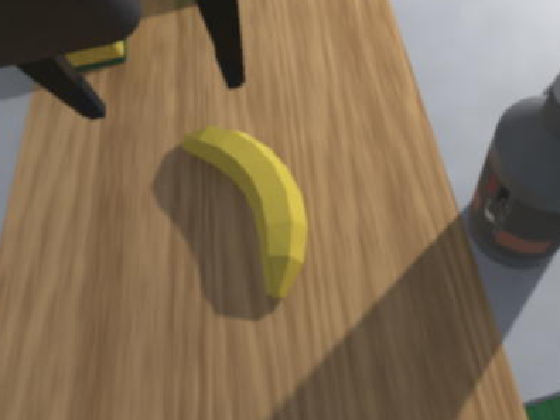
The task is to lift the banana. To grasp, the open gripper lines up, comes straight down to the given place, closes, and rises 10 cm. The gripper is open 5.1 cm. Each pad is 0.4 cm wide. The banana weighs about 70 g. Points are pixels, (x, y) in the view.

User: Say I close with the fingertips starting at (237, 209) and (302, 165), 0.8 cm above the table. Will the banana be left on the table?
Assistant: No
